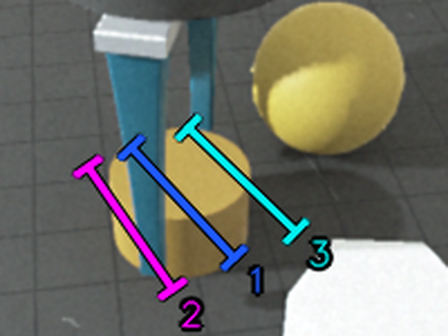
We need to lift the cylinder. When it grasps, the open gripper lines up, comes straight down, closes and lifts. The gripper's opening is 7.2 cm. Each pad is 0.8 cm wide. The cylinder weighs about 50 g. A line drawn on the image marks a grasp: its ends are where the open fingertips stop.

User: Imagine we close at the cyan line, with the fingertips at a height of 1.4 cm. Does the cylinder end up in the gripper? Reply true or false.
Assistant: false
